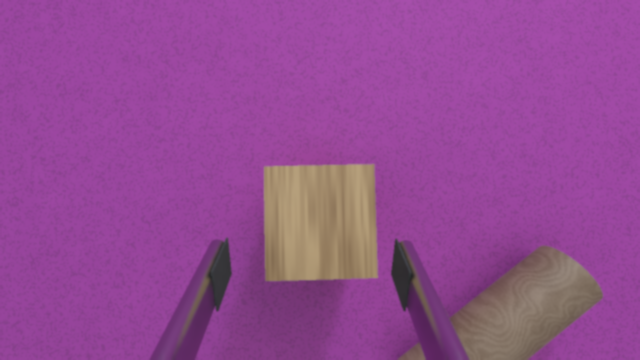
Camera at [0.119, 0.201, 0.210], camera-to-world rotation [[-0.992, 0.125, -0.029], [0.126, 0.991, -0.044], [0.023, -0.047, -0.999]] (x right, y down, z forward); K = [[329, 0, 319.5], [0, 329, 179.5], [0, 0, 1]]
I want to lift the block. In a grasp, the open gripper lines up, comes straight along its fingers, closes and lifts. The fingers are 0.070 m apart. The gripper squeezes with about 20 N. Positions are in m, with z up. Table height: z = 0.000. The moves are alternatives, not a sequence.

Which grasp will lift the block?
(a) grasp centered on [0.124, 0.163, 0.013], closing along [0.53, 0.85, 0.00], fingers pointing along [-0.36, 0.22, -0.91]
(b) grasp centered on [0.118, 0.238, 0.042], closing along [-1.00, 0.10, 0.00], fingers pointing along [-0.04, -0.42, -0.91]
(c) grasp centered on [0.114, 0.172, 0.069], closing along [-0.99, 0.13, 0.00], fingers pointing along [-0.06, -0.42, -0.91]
(b)

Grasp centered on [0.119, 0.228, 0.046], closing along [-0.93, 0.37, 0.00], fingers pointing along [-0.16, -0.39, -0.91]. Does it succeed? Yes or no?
Yes

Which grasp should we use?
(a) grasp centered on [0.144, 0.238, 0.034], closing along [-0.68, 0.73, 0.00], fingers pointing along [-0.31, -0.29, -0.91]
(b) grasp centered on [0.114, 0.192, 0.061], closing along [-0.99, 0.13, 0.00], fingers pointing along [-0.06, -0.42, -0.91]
(b)

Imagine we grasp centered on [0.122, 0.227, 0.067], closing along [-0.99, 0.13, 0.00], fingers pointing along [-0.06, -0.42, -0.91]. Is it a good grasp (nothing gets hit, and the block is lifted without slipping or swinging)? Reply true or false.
true

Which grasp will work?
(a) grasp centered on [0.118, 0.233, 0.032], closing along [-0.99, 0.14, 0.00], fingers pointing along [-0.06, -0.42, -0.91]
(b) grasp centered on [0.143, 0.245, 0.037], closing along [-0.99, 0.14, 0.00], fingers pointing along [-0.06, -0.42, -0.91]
(a)

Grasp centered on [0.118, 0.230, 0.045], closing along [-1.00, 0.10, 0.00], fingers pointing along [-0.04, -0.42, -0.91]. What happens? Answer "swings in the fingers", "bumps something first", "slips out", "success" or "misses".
success
